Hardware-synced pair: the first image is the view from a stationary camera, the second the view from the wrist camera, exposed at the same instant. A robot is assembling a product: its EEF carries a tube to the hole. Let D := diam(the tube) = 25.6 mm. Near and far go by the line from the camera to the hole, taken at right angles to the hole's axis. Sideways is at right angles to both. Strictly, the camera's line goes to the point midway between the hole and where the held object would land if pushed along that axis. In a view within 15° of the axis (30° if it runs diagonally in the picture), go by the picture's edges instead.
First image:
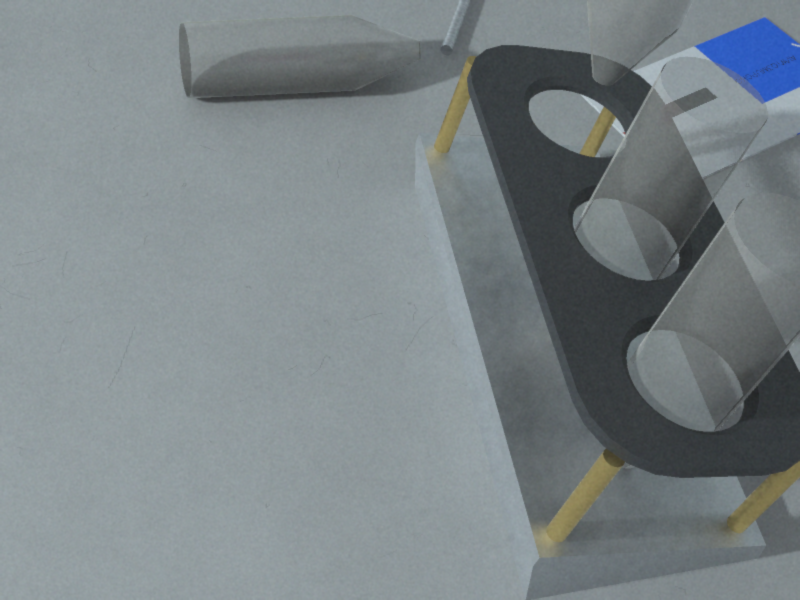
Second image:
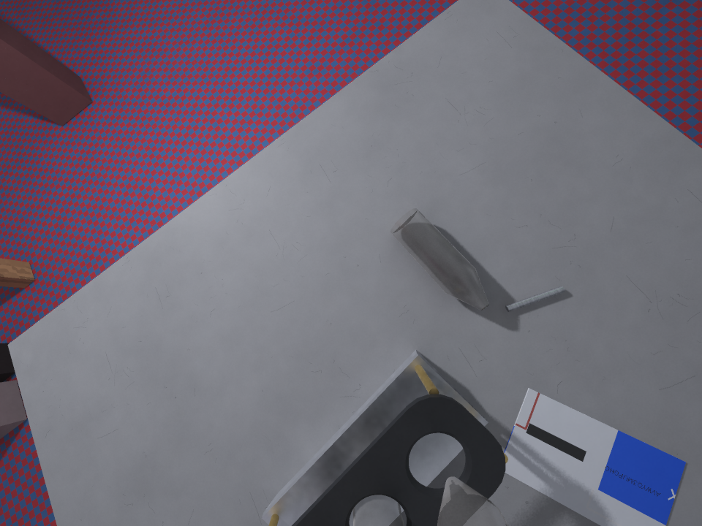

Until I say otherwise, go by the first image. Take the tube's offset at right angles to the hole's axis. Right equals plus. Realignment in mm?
-0.8 mm
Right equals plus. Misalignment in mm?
0.8 mm
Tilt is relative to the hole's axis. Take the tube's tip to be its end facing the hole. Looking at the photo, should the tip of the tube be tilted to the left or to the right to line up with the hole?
To the left.
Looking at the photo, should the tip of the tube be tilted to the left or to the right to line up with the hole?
To the left.
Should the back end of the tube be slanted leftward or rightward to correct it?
It should be slanted rightward.
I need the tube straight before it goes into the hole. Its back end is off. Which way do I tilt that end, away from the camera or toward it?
Away from the camera.
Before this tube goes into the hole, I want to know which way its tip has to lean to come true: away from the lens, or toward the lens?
Toward the lens
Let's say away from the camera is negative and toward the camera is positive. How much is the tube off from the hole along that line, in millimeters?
-2.6 mm
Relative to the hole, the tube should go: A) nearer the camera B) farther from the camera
A
